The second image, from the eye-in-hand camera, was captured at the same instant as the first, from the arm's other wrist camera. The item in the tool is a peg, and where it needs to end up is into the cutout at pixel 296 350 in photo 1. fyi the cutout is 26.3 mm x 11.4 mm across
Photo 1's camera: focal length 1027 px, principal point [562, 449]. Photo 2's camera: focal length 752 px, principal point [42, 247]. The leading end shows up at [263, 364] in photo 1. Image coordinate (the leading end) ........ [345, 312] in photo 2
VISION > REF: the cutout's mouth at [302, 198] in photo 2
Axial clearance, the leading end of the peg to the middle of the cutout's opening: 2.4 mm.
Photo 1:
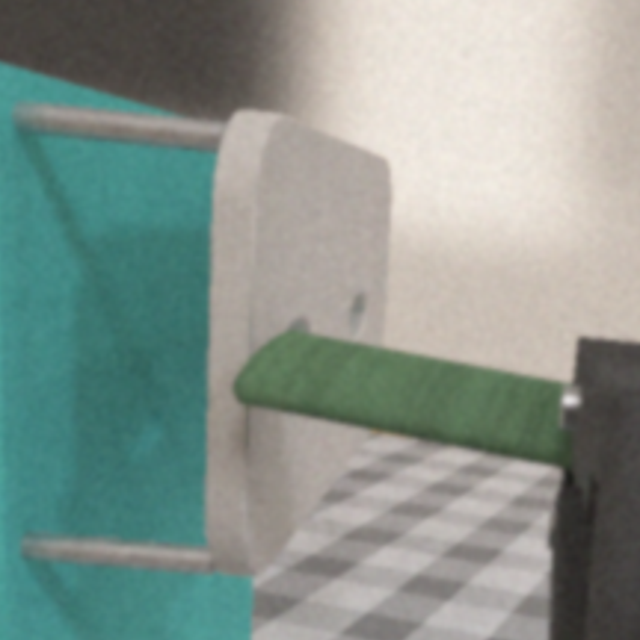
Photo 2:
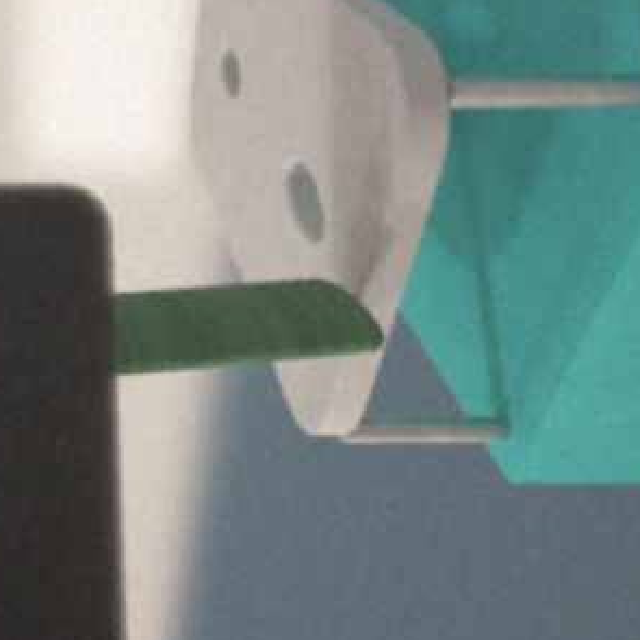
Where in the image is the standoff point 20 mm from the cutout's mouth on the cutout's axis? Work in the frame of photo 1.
[398, 359]
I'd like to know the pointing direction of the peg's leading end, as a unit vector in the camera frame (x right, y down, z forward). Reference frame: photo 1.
[-0.97, -0.19, 0.13]
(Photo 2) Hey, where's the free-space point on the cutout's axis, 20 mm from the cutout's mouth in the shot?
[205, 199]
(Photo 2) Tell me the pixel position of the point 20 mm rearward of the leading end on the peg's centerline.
[235, 321]
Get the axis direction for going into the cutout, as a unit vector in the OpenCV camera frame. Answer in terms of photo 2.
[1.00, -0.01, -0.01]
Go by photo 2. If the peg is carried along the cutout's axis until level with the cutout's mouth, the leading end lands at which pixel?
[359, 312]
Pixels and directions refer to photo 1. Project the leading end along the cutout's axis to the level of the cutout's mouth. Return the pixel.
[249, 363]
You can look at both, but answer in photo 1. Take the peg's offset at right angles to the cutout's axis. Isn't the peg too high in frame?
No
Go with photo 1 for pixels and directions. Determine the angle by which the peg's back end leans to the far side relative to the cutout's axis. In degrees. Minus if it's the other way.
-11
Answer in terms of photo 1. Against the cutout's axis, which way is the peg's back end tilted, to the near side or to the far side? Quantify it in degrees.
Near side, 11°
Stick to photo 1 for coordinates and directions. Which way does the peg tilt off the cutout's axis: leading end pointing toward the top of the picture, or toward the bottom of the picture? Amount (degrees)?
Up, 5°
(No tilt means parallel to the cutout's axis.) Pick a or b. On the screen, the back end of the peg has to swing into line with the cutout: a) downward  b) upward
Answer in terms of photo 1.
b
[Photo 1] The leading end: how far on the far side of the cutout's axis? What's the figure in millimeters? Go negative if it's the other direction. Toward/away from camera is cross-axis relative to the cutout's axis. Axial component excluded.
-34.7
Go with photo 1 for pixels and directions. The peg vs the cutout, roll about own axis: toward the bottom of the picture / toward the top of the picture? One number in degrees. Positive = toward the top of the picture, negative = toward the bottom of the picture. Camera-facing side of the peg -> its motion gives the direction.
-15
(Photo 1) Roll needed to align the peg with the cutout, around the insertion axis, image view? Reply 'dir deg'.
cw 15
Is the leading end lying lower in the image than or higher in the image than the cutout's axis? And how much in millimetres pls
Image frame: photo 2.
Lower, 21.3 mm
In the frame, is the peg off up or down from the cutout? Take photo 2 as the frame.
down
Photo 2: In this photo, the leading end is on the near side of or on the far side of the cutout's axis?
Near side
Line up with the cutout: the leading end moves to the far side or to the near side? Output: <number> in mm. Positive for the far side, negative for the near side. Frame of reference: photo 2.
27.6
